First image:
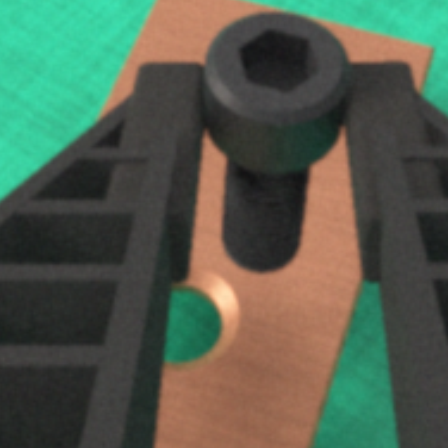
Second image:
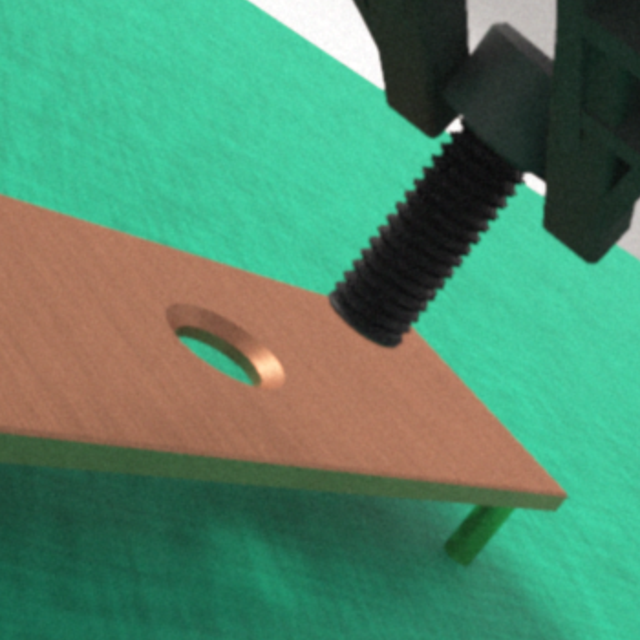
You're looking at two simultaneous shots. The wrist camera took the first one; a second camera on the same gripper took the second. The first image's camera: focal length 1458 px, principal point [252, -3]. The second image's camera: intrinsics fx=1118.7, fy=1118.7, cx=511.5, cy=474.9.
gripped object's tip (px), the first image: [260, 240]
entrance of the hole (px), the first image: [179, 316]
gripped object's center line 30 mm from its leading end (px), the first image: [275, 87]
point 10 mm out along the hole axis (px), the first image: [177, 274]
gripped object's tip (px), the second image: [362, 321]
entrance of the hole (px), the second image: [226, 345]
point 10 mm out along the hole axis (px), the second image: [273, 275]
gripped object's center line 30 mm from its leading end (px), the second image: [529, 103]
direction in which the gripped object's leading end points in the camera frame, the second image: [-0.62, 0.72, 0.31]
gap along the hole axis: 11.7 mm
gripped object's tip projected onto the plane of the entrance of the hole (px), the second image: [306, 400]
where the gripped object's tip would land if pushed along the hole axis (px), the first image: [259, 290]
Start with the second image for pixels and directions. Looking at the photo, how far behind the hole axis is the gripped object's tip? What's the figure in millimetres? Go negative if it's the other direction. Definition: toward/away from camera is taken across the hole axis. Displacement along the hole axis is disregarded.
-0.4
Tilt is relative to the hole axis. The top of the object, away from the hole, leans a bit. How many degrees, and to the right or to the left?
2° to the right
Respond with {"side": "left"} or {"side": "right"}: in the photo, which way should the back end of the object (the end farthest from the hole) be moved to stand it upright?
{"side": "left"}
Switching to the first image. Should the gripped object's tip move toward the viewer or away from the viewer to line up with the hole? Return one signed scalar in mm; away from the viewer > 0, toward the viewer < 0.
-3.6
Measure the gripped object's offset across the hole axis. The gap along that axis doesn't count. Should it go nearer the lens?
Yes
